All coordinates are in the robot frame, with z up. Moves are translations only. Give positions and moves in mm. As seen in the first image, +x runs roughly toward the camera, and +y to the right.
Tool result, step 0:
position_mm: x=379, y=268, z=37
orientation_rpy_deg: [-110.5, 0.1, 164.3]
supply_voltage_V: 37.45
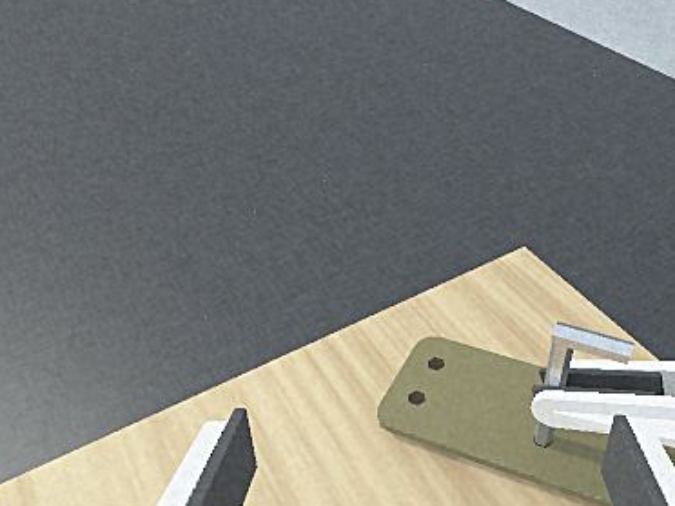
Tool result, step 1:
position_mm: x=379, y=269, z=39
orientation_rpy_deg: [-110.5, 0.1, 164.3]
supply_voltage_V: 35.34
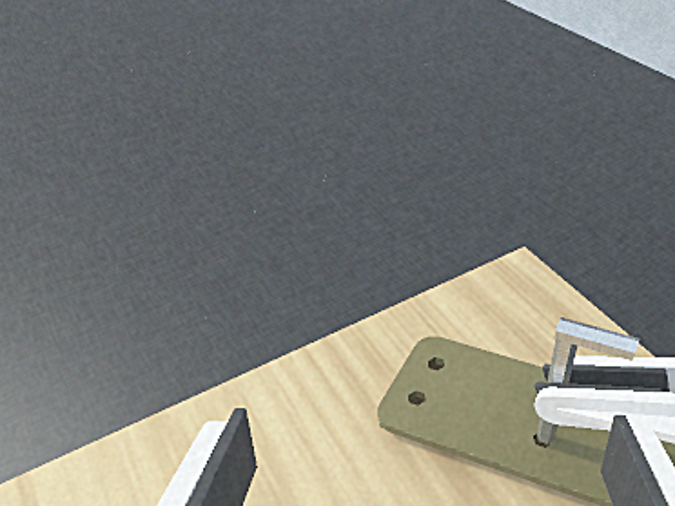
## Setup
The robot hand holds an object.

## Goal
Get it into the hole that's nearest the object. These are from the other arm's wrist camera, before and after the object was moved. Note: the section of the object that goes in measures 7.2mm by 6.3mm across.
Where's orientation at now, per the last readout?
[-110.5, 0.1, 164.3]

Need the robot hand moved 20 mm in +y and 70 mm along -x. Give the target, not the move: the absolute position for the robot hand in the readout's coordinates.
x=309, y=289, z=39
